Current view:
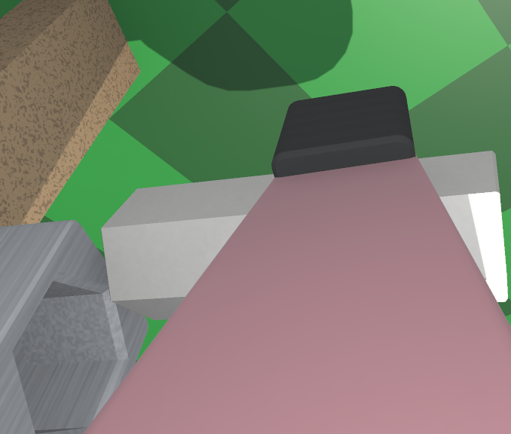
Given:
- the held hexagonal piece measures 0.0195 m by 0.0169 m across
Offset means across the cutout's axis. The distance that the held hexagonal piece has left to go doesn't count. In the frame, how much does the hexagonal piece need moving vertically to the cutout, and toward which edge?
12.8 mm, toward the bottom edge
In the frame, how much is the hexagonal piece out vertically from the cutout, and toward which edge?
12.8 mm, toward the top edge
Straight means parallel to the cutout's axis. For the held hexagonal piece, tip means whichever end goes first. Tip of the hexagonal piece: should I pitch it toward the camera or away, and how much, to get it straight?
Toward, 6°
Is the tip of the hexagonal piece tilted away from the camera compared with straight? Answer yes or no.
yes
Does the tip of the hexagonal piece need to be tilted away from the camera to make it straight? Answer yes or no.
no
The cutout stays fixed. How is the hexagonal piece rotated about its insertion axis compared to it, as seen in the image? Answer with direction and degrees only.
clockwise 9 degrees
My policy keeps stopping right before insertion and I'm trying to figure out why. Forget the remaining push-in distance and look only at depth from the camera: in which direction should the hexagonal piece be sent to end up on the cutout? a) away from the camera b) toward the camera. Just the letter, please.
b
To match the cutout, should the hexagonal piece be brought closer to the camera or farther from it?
Closer
